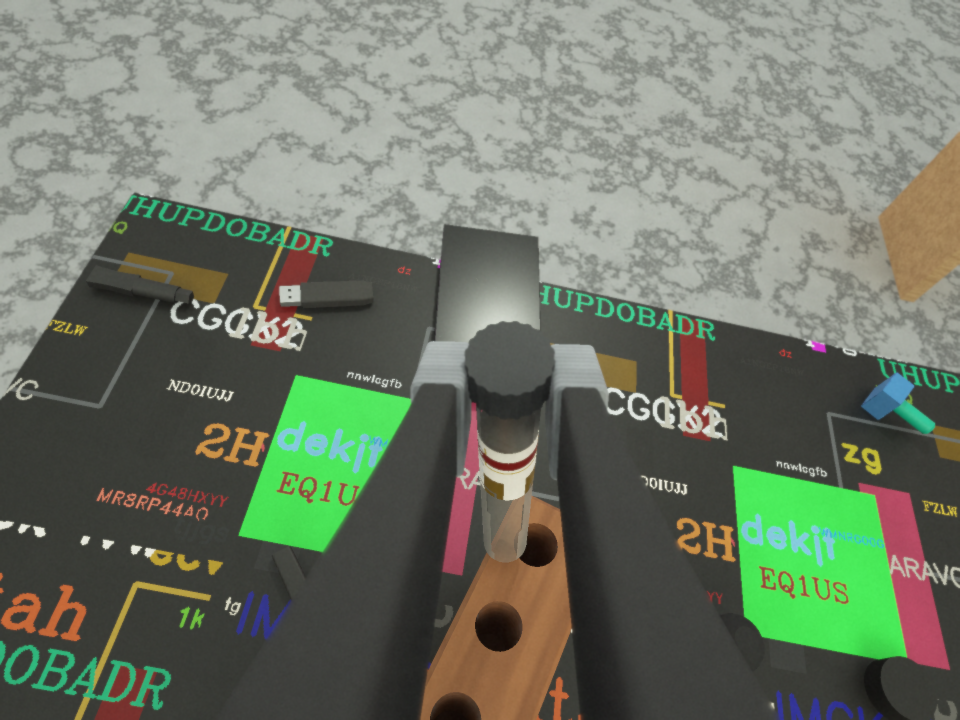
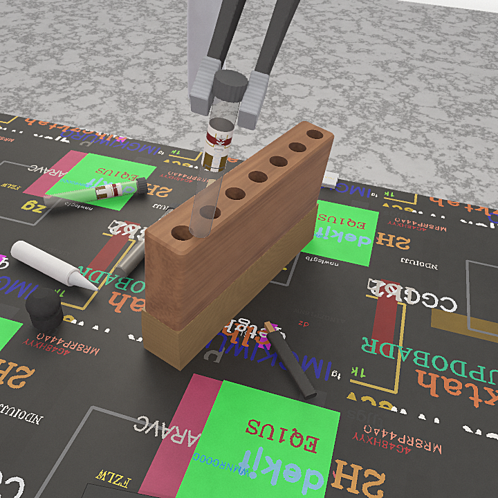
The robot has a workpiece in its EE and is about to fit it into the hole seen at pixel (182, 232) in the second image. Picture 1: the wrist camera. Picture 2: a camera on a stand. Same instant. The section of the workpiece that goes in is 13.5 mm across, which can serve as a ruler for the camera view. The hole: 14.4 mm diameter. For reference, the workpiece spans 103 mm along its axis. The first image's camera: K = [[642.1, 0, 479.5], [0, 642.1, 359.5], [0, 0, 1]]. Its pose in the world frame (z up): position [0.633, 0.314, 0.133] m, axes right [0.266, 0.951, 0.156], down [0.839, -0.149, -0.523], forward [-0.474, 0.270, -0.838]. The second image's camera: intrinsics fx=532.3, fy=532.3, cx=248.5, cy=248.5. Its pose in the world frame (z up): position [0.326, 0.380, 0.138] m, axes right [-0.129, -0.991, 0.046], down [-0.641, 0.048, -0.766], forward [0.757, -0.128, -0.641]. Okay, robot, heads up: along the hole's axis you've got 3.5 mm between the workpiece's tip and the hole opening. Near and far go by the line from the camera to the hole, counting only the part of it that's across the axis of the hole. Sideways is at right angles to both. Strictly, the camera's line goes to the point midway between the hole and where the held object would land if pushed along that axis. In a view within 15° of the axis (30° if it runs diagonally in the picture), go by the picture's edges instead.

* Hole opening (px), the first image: (535, 544)
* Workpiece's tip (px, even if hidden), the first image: (505, 542)
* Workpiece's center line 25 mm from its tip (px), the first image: (505, 513)
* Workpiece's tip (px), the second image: (199, 231)
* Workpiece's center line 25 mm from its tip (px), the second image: (205, 200)
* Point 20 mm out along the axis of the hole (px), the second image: (183, 208)
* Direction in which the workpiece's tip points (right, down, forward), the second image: [-0.22, 0.70, 0.68]
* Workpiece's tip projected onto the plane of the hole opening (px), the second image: (199, 235)
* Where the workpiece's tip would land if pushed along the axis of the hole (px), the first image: (503, 545)
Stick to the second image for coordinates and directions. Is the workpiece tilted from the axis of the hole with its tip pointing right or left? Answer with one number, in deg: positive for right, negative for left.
-5
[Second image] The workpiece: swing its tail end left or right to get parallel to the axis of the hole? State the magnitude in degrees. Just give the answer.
5 degrees left
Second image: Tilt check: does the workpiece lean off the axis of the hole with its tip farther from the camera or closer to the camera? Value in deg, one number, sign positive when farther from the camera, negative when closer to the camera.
1
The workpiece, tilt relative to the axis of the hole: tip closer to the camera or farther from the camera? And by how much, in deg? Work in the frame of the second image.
1 degree farther
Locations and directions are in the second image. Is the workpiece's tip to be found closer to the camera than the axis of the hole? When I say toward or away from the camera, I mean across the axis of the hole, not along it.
Yes
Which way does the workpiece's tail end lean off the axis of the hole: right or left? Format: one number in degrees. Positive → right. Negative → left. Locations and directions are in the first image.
-5
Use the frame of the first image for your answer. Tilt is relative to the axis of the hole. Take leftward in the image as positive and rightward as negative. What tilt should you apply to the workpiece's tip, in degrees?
5°
